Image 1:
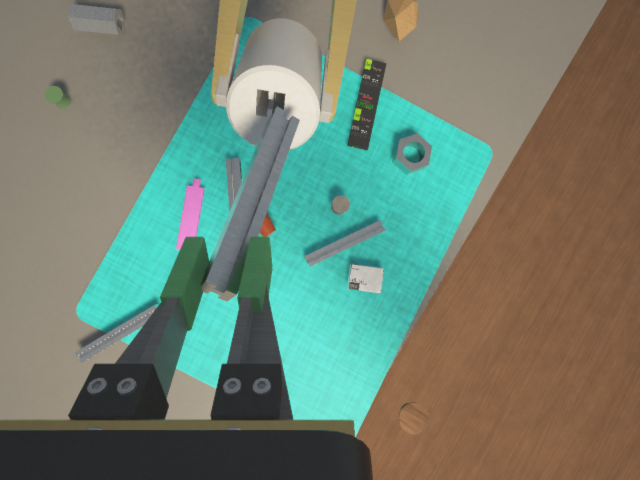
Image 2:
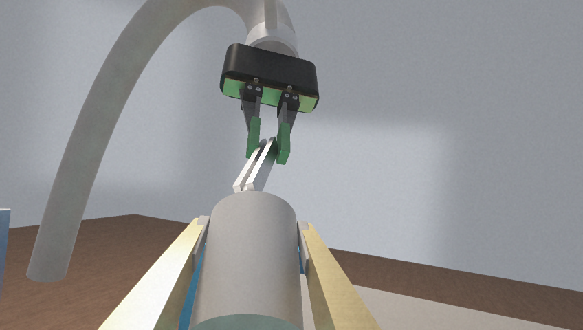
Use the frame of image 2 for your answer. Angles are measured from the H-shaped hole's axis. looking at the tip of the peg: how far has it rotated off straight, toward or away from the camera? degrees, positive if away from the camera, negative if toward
-17°
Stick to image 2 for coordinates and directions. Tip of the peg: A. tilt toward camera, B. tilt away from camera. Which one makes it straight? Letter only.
B
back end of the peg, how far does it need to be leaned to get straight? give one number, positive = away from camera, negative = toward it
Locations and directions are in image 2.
-17°
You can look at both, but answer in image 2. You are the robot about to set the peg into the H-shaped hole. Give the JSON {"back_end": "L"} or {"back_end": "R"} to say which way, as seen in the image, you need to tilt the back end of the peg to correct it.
{"back_end": "L"}
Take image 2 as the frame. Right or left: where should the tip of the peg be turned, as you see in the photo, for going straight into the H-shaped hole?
right
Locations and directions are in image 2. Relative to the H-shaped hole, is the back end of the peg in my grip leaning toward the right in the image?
Yes
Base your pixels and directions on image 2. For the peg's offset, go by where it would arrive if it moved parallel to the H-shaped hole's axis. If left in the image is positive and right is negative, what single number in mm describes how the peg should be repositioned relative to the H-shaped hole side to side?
-8 mm
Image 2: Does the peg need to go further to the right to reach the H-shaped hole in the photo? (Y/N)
Y
